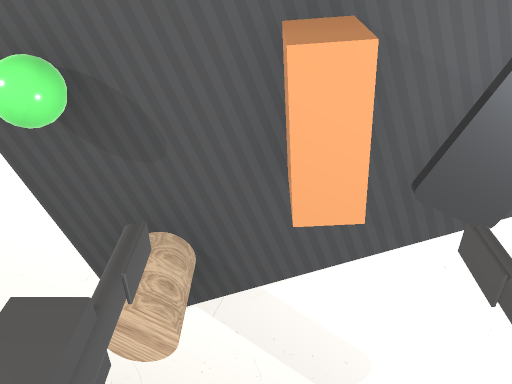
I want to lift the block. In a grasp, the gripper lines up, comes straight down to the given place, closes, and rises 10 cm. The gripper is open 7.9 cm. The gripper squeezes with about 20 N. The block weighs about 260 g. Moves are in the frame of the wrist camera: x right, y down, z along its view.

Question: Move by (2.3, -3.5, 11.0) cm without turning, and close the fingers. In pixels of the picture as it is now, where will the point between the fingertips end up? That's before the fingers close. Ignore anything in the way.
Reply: (325, 145)

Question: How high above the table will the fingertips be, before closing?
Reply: 7.0 cm

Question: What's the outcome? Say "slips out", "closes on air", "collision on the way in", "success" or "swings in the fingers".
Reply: closes on air
